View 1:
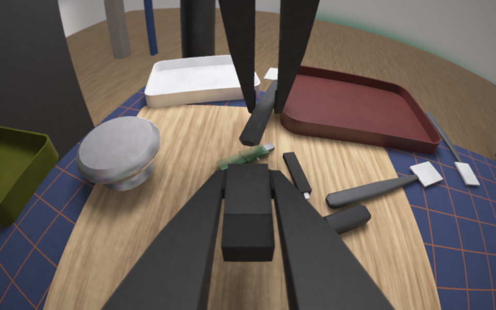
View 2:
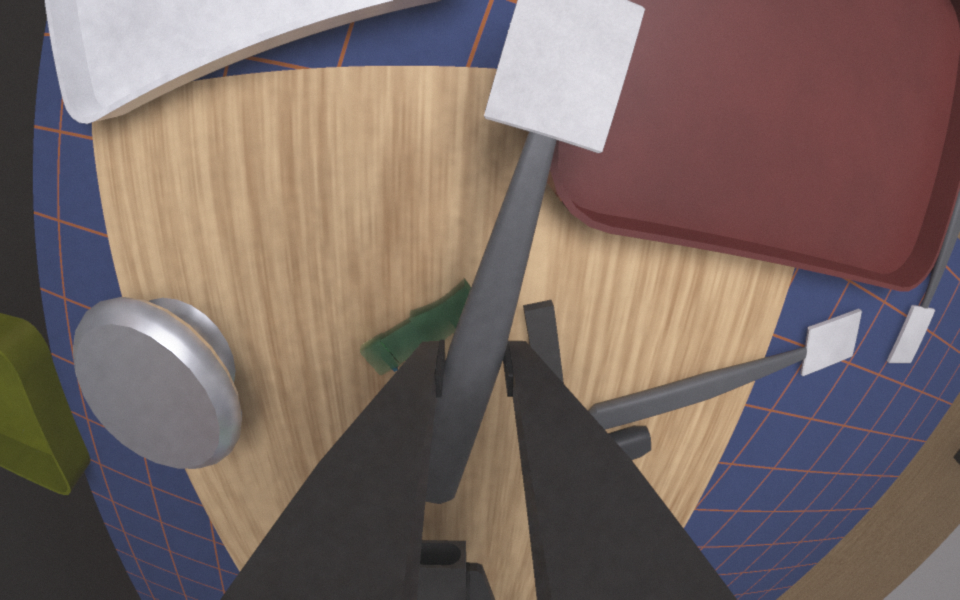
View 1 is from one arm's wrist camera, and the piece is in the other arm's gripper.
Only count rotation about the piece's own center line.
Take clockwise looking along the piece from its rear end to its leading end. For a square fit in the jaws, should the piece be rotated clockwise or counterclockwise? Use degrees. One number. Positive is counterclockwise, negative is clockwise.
0
